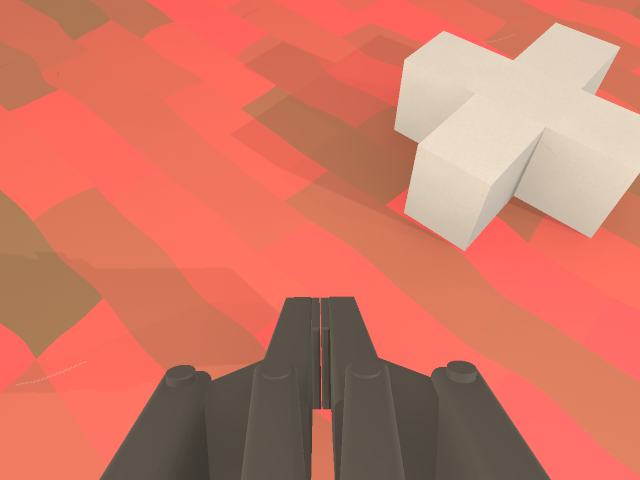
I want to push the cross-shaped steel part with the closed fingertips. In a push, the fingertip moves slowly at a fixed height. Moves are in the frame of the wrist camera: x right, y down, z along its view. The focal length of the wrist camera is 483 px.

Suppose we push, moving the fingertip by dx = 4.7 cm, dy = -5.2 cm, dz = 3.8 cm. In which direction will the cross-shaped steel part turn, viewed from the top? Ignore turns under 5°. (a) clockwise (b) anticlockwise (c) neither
a

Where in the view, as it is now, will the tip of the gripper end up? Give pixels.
[463, 151]

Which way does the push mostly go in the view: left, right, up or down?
up

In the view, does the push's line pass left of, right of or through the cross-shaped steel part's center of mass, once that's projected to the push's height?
Left of it
